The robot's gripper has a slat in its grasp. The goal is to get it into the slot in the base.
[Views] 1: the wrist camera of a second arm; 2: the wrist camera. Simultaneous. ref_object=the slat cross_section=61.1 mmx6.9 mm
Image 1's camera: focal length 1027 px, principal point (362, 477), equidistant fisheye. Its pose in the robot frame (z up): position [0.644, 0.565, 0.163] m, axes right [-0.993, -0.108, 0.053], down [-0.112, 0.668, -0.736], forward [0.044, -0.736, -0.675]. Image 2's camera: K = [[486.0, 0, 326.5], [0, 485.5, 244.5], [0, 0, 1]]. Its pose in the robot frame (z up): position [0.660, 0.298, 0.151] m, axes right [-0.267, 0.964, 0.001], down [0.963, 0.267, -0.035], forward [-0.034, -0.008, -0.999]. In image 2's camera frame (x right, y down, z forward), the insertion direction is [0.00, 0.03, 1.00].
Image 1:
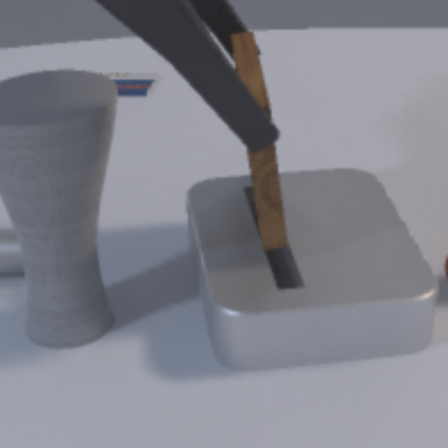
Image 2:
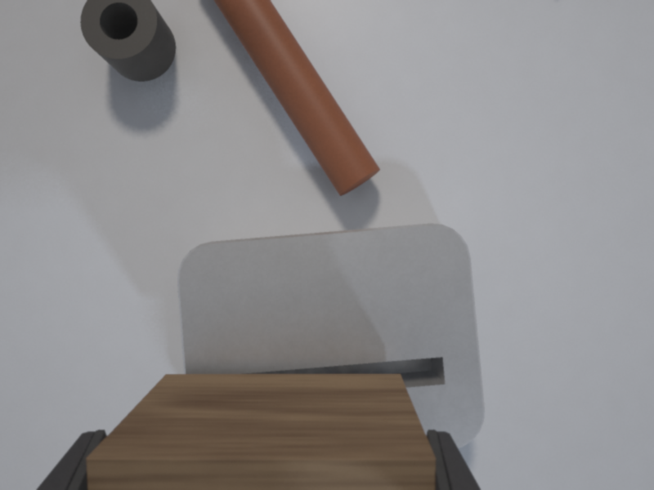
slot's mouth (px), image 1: (271, 233)
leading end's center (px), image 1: (266, 198)
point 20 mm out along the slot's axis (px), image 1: (271, 170)
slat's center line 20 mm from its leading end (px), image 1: (258, 137)
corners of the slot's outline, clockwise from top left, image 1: (242, 187), (266, 185), (305, 287), (277, 290)
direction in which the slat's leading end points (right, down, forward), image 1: [0.07, 0.72, 0.69]
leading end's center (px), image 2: (283, 386)
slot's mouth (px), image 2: (331, 380)
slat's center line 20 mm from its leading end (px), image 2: (274, 420)
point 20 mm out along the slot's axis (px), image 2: (332, 401)
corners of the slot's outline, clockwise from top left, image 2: (217, 375), (442, 356), (445, 384), (219, 403)
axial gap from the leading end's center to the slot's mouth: 5 mm
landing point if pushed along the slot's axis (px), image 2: (284, 381)
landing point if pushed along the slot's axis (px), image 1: (266, 212)

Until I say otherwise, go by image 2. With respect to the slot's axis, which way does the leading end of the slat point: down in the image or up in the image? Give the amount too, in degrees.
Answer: 7° up

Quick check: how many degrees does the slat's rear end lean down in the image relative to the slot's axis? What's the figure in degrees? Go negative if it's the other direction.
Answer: 7

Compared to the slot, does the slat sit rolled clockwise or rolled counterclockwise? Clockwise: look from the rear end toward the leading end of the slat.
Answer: clockwise

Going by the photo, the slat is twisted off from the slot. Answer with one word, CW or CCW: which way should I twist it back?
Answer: CCW

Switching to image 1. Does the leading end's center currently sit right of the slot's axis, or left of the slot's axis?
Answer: left

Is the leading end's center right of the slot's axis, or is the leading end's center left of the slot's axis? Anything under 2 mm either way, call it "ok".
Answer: ok
